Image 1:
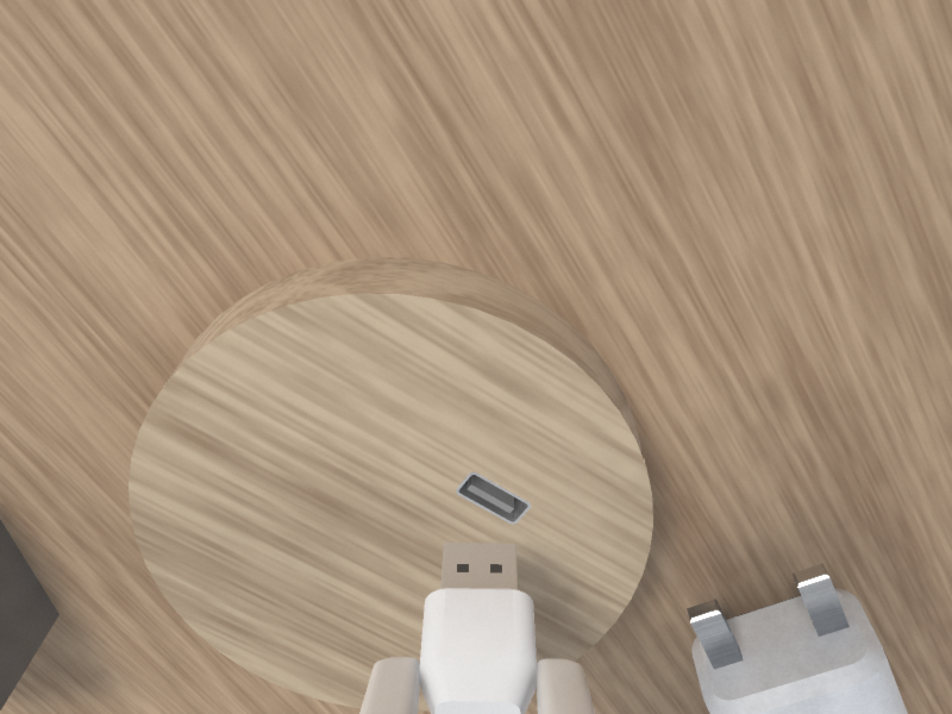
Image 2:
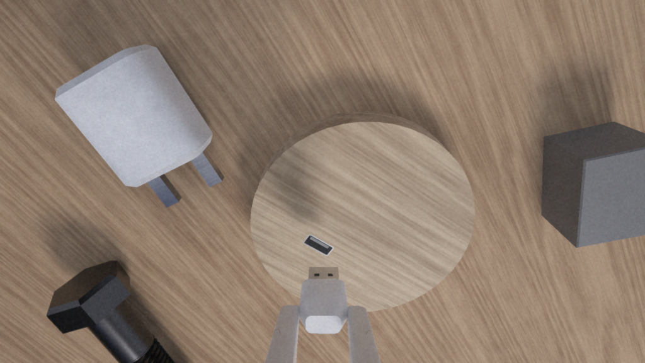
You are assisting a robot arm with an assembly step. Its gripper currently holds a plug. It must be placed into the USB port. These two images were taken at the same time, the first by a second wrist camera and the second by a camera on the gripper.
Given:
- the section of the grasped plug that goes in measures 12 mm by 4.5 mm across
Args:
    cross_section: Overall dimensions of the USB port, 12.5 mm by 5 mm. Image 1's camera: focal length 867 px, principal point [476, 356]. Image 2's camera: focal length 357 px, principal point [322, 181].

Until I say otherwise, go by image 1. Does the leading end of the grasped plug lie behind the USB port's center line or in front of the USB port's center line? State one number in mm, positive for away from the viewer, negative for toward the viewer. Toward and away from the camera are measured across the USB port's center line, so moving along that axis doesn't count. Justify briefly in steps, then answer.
Image 1: tip at [479, 551], USB port at [493, 498]
Image 2: tip at [323, 271], USB port at [318, 245]
Let g be the gap along the axis, d the offset away from image 1's camera, and s the offset to the right in image 1
s ≈ -2.2 mm
In image 1 it looks 8.7 mm out along the axis: 0.6 g + 0.8 d + 0.01 s = 8.7
In image 2 it looks 10.6 mm out along the axis: 0.59 g - 0.81 d + 0.01 s = 10.6
Solving: g = 16.2 mm, d = -1.3 mm
So: -1.3
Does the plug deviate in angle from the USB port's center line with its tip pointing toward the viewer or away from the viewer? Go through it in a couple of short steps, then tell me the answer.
If it were straight, the plug would be seen about 41° from end-on
It's seen about 47° from end-on
Its rear end leans 47 - 41 = 6° away from the viewer, so its tip points toward the viewer
So: Toward
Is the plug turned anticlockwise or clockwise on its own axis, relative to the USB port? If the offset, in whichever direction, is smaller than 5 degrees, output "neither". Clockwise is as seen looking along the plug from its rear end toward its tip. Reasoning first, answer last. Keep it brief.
Across its tip, its midline runs from [443, 551] to [515, 552]
Matched to the USB port, that would run from [449, 537] to [509, 566]
So it's rolled about 34° anticlockwise
So: Anticlockwise
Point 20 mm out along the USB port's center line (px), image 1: [492, 573]
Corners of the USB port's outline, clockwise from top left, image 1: [472, 473], [529, 505], [513, 522], [457, 491]
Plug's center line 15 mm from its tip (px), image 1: [478, 625]
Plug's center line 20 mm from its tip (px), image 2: [323, 303]
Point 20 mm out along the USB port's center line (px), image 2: [318, 275]
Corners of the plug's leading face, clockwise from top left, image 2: [308, 266], [338, 266], [338, 276], [309, 276]
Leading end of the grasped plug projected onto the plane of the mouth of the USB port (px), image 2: [323, 247]
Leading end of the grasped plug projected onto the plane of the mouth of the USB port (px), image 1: [481, 492]
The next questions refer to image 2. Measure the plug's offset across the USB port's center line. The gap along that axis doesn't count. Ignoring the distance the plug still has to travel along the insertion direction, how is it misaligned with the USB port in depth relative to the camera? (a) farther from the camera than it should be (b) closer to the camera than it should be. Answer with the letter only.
a
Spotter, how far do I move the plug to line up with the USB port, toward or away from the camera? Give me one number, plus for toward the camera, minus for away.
+1.3 mm
